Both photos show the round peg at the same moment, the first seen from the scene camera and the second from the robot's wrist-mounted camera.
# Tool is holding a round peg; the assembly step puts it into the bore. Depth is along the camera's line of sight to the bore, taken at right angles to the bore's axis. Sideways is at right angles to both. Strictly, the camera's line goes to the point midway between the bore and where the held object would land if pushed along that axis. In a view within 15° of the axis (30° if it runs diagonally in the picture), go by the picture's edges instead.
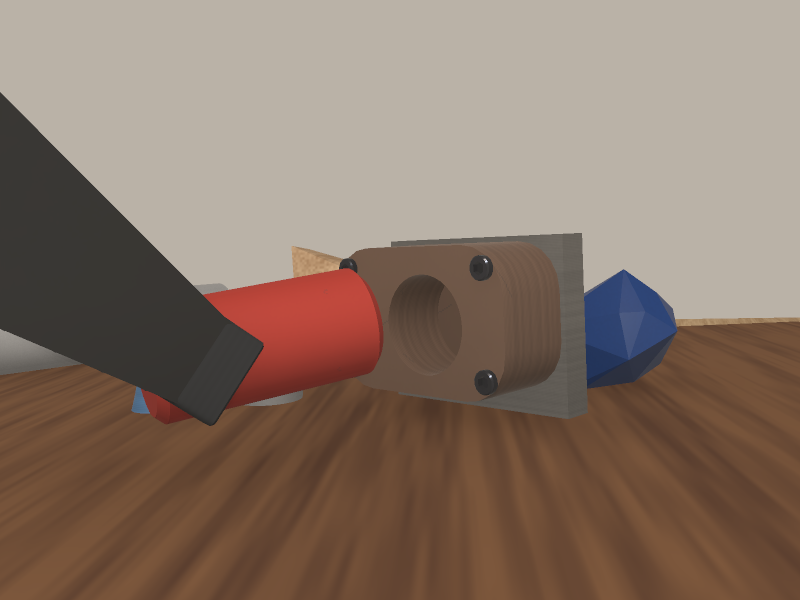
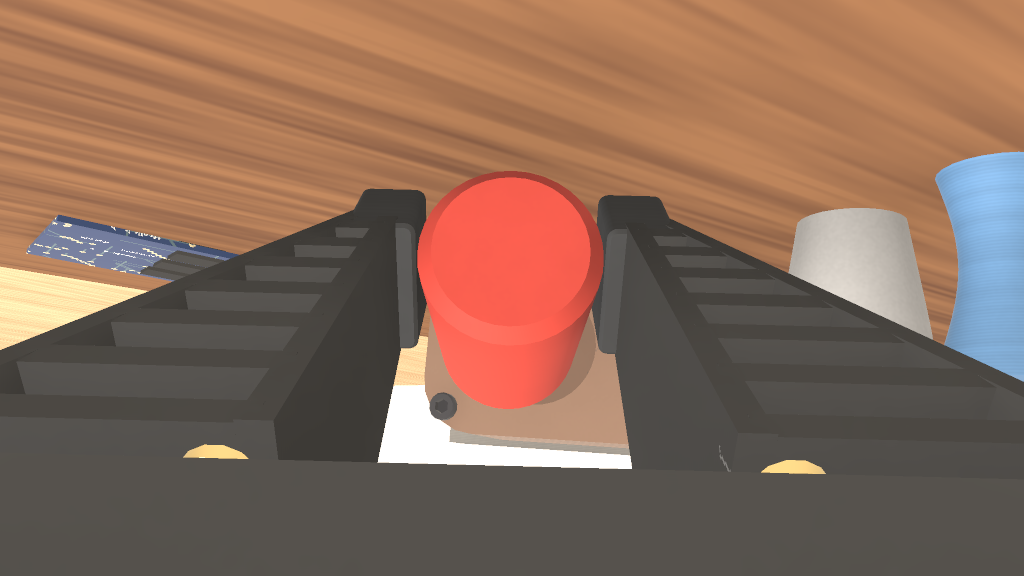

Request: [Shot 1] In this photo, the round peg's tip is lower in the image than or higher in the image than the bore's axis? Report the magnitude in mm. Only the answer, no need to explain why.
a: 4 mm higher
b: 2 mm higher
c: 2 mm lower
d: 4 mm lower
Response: a
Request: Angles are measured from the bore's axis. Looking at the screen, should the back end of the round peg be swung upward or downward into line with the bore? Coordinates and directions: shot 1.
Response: upward
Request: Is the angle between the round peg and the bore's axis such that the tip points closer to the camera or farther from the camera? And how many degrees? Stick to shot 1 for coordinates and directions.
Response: 17.5 degrees closer
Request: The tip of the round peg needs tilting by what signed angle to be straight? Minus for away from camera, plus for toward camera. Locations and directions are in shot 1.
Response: -17.5°
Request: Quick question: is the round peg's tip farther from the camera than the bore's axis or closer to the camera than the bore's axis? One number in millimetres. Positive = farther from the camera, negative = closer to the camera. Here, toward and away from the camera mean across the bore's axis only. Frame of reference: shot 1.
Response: -1
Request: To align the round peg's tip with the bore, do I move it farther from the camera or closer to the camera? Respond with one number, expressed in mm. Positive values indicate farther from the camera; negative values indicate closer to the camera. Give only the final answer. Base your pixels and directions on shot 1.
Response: 1
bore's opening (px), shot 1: (423, 325)
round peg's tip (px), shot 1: (362, 319)
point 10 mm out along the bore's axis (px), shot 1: (395, 329)
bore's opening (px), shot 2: (537, 345)
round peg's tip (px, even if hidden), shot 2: (508, 345)
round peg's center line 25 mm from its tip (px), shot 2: (509, 306)
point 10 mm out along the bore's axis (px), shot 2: (524, 337)
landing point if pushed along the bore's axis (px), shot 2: (535, 361)
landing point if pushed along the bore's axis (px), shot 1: (423, 311)
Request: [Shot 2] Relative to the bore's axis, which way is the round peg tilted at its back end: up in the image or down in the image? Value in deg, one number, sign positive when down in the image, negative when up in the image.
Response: -13.2
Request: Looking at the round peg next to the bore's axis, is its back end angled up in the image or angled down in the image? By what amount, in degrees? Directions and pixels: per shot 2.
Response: 13.2 degrees up
